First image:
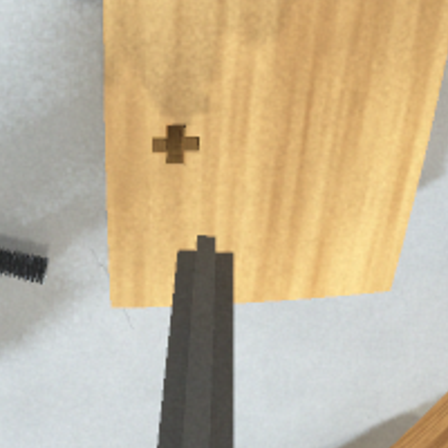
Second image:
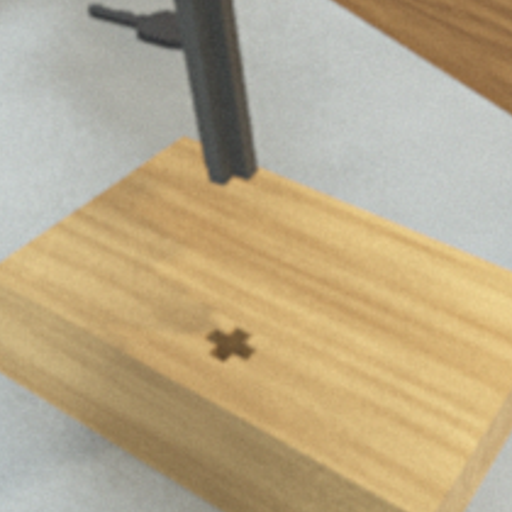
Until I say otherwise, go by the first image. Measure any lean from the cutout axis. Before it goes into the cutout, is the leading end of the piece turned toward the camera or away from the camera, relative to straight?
away
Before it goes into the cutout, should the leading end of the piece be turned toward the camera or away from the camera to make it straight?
toward
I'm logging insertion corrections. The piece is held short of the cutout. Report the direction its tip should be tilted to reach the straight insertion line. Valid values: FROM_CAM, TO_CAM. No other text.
TO_CAM
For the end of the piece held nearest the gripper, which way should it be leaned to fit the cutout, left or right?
right
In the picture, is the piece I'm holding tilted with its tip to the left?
No
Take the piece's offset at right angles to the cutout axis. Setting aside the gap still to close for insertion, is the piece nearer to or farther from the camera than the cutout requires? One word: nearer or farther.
nearer
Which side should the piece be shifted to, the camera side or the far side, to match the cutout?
The far side, 3.2 mm.
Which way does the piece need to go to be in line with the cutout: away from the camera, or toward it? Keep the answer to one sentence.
It needs to go away from the camera.
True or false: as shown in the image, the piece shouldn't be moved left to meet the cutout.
False
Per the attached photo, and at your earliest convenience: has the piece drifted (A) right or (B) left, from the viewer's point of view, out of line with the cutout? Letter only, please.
A
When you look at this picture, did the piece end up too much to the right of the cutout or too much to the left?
right
